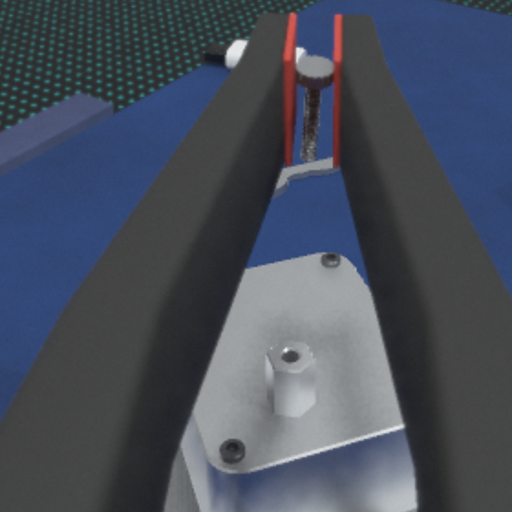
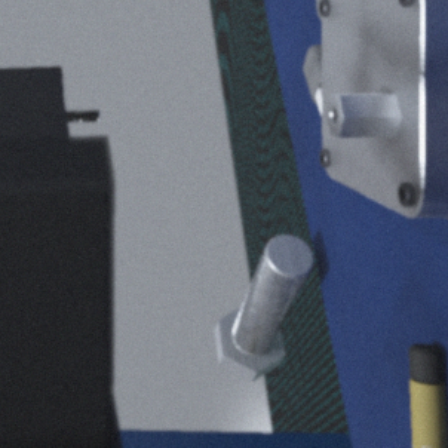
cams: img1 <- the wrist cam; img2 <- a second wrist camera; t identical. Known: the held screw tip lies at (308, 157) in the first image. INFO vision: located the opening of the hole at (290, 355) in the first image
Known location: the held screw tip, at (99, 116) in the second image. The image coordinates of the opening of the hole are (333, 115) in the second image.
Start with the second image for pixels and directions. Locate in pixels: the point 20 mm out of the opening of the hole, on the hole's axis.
(244, 117)

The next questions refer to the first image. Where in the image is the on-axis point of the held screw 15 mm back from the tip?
(313, 92)

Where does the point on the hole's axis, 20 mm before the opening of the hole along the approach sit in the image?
(289, 280)

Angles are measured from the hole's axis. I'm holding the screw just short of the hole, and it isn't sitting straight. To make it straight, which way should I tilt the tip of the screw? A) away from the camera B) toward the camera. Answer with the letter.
B

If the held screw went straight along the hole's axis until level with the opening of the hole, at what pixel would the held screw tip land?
(308, 377)

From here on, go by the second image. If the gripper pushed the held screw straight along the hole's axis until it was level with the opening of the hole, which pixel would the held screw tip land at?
(345, 112)

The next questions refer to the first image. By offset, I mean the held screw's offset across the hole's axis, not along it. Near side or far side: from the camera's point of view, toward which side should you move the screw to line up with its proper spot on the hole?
Far side

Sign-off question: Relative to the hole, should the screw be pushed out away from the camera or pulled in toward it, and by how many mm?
Out away from the camera, 6.7 mm

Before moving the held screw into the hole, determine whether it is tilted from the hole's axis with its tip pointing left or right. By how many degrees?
3.3° left

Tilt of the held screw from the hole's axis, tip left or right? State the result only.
Left

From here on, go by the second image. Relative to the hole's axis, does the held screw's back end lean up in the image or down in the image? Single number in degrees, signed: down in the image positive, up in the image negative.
0.4
